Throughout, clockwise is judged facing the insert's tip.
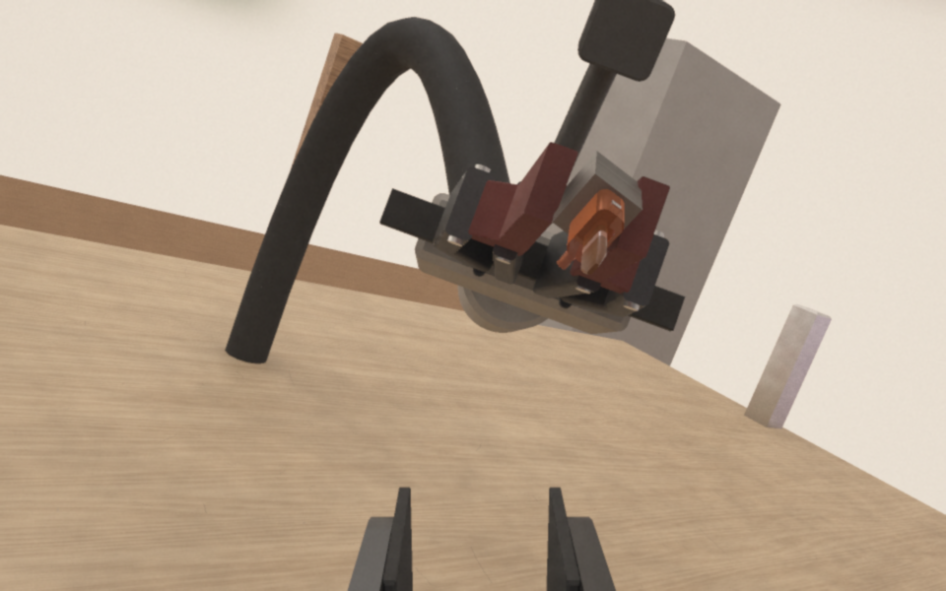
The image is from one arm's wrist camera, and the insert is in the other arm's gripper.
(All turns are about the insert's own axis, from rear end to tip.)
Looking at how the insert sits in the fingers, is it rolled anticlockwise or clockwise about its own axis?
clockwise
